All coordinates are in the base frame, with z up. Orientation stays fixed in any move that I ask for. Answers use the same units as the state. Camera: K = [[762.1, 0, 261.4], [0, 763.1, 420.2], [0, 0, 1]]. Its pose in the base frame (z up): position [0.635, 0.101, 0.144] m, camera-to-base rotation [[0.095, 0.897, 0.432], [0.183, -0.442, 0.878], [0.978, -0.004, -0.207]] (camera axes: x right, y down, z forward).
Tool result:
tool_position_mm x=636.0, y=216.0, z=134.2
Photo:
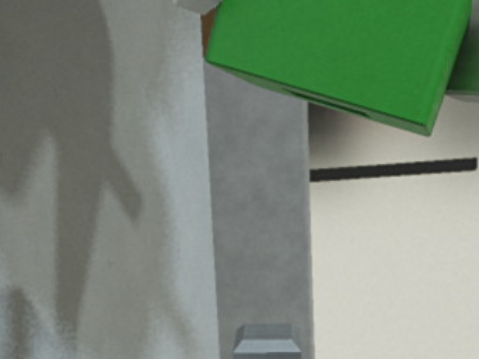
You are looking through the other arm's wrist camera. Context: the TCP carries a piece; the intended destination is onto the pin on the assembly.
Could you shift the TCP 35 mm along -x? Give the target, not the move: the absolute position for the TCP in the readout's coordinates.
x=601.0, y=216.0, z=134.2

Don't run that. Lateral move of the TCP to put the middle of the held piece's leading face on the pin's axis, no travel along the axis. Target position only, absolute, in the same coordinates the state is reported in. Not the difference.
x=635.4, y=211.0, z=125.9
